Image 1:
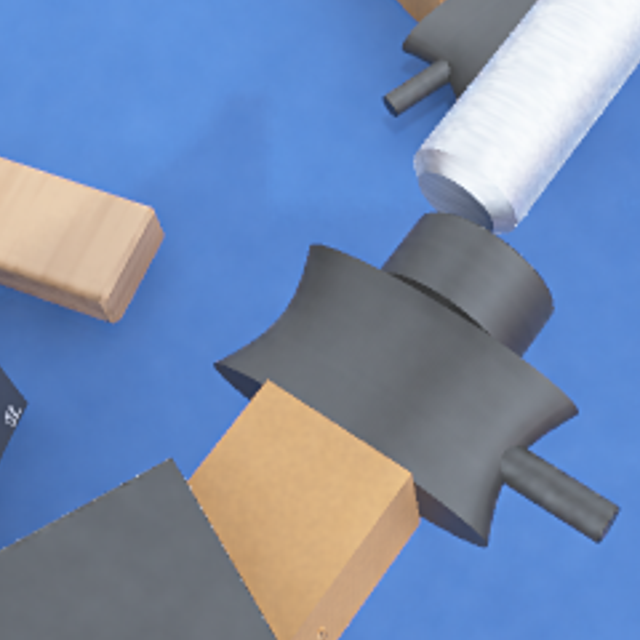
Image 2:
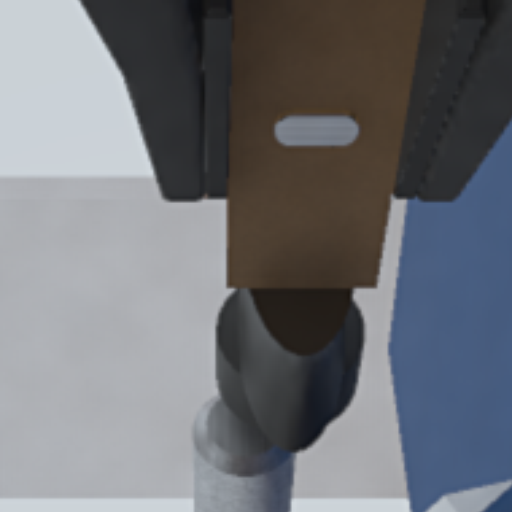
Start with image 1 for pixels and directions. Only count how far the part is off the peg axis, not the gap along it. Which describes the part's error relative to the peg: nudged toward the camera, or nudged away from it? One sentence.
It's nudged away from the camera.

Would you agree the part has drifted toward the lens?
No

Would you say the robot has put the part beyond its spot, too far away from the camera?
Yes

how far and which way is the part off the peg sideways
6 mm right
